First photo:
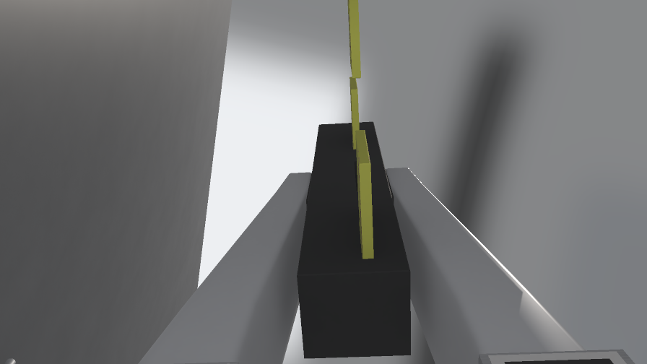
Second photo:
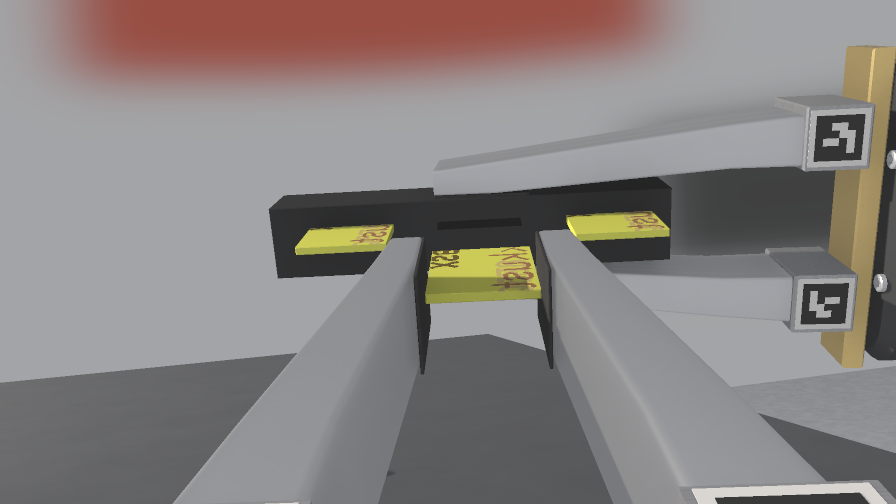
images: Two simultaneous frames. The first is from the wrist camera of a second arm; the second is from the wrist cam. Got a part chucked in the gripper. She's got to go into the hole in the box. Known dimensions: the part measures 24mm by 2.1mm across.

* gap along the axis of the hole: 29 mm
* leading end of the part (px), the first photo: (355, 70)
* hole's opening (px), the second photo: (479, 223)
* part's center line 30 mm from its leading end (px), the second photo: (483, 293)
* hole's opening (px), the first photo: (359, 174)
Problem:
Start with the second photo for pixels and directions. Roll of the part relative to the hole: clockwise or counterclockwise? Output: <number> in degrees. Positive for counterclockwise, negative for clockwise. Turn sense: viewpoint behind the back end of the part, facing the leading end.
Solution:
0
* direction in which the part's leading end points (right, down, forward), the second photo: [0.03, -0.29, 0.96]
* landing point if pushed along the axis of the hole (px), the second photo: (479, 223)
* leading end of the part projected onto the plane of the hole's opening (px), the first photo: (359, 174)
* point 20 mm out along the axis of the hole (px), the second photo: (480, 243)
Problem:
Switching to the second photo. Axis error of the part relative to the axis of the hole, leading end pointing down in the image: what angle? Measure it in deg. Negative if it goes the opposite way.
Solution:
0
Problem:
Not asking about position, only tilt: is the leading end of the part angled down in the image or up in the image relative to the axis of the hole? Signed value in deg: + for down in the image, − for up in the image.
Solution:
0
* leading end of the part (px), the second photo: (480, 252)
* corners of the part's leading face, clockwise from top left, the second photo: (432, 250), (529, 246), (529, 254), (433, 258)
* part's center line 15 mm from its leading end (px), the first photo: (352, 10)
